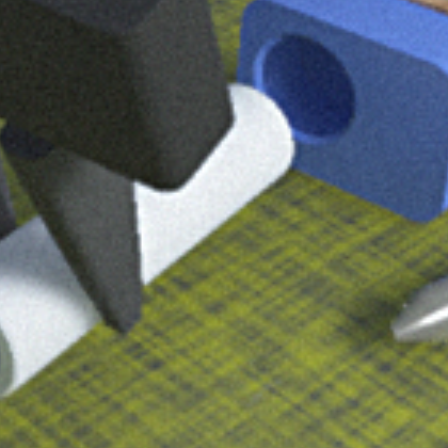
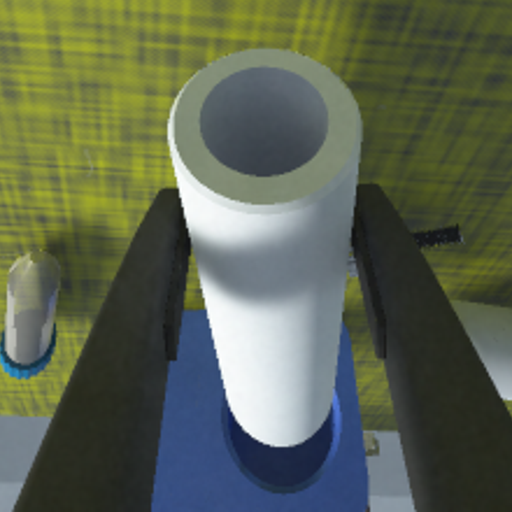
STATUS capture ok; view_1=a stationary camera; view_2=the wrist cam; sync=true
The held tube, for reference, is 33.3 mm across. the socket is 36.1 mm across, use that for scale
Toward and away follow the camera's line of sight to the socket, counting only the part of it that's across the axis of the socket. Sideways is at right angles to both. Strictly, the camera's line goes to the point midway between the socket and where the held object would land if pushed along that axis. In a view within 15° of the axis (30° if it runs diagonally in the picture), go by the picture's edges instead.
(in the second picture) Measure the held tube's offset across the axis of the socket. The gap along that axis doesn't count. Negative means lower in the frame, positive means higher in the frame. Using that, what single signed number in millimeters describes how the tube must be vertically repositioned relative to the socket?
-1 mm
